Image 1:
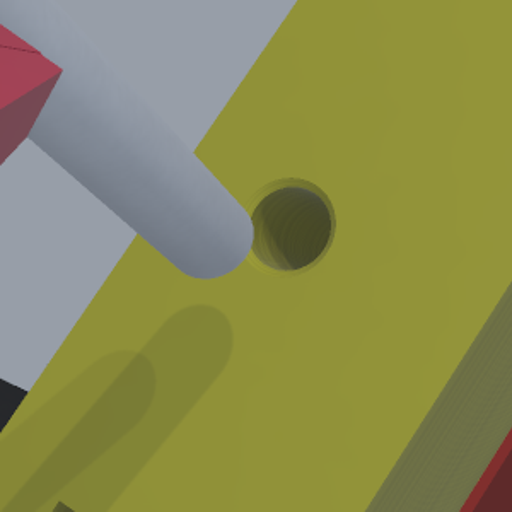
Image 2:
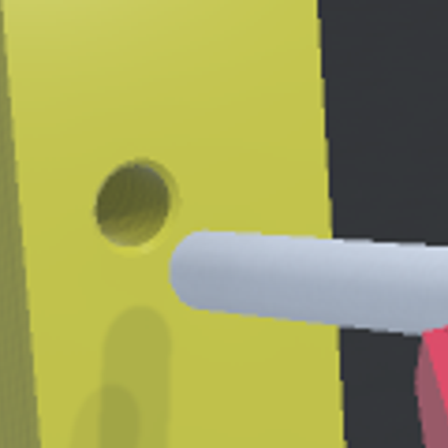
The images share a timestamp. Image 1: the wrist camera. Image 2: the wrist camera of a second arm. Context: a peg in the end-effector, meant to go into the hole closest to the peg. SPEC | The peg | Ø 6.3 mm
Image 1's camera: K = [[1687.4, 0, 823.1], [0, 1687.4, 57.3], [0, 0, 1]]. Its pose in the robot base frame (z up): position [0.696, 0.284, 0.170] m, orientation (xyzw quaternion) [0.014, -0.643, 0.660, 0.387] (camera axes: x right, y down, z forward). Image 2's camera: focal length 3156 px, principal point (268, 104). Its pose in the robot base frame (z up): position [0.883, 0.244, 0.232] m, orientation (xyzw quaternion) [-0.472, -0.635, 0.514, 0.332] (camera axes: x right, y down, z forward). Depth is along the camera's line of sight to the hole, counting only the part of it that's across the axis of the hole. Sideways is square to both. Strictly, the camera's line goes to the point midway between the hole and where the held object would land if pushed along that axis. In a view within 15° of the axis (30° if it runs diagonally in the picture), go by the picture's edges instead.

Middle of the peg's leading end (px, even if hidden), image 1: (213, 240)
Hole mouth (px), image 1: (286, 227)
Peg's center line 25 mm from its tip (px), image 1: (93, 123)
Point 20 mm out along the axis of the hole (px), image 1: (179, 186)
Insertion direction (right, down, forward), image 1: [0.07, 0.24, 0.97]
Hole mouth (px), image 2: (136, 207)
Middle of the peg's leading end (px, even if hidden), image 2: (200, 269)
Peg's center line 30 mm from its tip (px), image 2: (400, 288)
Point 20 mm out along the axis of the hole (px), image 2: (259, 262)
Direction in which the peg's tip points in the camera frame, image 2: [-0.50, 0.00, 0.87]
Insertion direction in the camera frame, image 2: [-0.51, -0.18, 0.84]
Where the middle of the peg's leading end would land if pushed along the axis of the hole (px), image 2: (139, 241)
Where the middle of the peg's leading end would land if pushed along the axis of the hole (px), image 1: (266, 257)
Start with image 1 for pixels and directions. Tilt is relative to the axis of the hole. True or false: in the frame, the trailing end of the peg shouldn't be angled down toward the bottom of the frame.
False
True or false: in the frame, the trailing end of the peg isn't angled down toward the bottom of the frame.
True
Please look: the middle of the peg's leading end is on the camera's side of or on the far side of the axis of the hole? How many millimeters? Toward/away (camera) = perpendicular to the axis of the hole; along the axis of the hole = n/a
Far side, 0.6 mm
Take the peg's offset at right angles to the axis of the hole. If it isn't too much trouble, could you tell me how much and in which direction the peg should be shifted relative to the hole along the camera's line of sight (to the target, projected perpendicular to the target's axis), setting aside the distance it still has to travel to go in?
0.6 mm toward the camera
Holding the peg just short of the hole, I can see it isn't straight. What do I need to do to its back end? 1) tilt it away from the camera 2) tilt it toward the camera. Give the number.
1
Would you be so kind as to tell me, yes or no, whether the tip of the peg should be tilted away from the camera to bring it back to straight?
No
